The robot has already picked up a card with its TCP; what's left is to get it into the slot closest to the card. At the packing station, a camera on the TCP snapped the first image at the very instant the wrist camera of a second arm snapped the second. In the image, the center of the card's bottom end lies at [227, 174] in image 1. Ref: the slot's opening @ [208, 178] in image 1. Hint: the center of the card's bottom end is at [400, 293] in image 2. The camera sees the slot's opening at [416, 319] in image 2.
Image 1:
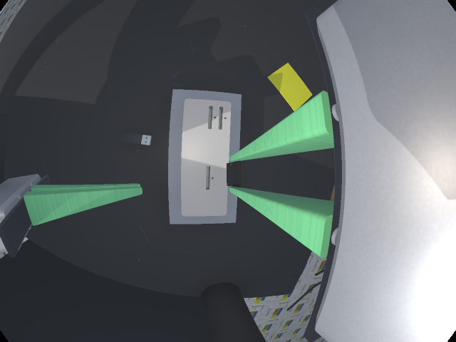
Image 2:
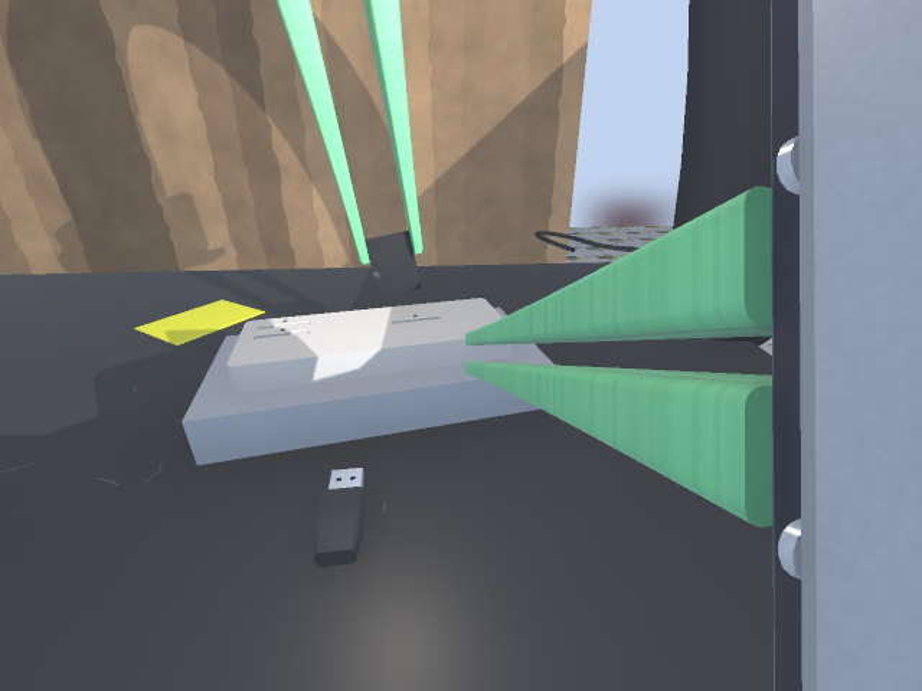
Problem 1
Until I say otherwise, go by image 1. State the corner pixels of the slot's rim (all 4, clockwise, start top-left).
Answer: [206, 166], [210, 166], [209, 189], [206, 189]

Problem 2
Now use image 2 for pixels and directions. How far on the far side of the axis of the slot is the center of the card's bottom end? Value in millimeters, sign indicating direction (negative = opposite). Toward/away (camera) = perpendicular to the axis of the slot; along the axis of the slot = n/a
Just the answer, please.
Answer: 19

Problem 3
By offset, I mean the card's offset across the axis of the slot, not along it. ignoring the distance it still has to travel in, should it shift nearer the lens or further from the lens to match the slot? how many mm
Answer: nearer the lens, 19 mm

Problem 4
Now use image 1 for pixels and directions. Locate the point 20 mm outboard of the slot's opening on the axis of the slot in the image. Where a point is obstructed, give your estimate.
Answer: [210, 181]

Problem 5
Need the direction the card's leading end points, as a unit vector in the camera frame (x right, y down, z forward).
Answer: [-0.34, 0.04, 0.94]

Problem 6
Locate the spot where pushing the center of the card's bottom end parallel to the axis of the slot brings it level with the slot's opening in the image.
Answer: [225, 173]

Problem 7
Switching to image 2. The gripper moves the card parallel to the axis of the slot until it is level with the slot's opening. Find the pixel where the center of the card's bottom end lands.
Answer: [401, 307]

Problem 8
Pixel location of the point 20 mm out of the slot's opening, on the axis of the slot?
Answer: [414, 283]

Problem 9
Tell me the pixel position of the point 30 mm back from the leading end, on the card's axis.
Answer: [387, 238]

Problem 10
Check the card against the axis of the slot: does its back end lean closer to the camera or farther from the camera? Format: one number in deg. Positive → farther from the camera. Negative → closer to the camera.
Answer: 6

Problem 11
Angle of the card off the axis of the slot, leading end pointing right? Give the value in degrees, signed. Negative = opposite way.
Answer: 9

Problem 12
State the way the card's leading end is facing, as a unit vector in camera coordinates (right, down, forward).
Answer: [0.18, 0.92, 0.35]

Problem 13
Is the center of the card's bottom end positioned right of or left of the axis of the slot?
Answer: Left

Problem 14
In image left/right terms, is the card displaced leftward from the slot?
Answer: Yes

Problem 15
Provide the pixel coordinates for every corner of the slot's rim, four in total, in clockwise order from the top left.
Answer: [391, 320], [439, 315], [441, 318], [392, 323]

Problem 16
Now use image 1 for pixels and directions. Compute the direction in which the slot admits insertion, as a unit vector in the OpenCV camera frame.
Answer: [-0.22, -0.11, 0.97]

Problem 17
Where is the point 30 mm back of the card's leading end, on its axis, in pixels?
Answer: [238, 174]
